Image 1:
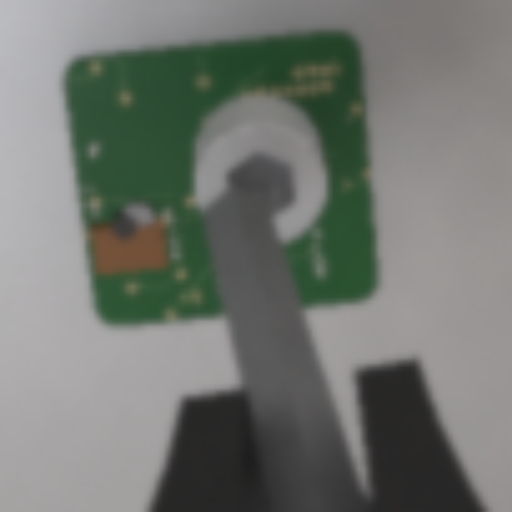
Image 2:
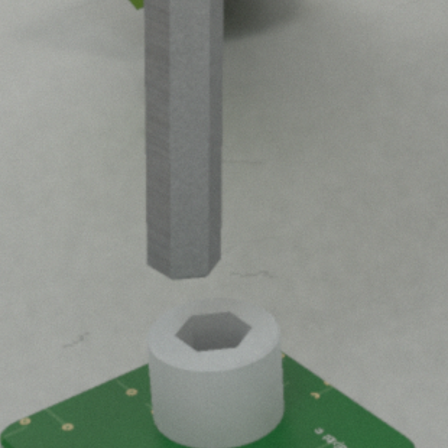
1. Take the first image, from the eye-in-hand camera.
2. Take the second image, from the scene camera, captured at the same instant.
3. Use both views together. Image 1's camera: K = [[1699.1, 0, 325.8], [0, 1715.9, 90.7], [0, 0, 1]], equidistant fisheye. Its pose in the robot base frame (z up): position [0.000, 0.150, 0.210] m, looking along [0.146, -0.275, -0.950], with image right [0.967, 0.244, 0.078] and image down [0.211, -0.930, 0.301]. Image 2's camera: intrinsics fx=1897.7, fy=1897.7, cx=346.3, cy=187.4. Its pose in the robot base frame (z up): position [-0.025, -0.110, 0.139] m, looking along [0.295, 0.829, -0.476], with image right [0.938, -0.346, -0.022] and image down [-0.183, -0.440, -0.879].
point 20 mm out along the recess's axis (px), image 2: (204, 186)

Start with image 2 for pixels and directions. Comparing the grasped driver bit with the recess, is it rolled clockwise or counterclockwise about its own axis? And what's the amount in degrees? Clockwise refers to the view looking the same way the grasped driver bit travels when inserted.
counterclockwise, 5 degrees
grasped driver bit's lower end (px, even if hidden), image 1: (236, 219)

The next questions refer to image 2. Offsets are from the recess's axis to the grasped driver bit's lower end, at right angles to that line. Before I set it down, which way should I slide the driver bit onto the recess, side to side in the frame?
Right

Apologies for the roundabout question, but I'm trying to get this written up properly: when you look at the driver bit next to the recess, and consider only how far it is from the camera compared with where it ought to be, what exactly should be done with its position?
Move it farther from the camera

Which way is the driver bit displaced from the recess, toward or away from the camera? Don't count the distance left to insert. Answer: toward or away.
toward
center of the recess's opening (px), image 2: (213, 331)

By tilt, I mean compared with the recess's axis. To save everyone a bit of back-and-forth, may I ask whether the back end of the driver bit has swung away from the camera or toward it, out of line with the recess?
Away
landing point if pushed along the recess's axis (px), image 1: (234, 187)
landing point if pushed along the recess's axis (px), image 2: (189, 340)
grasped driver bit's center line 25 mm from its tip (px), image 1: (261, 307)
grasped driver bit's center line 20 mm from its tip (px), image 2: (184, 110)
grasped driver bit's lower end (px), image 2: (184, 265)
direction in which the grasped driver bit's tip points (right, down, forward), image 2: [-0.04, 0.90, 0.44]
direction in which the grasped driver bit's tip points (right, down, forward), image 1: [-0.15, -0.29, 0.94]
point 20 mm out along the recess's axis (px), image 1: (268, 250)
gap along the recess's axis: 10.5 mm
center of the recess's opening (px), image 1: (261, 187)

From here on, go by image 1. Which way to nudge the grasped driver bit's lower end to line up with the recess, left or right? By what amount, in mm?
right, 3.3 mm

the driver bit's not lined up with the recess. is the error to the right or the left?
to the left
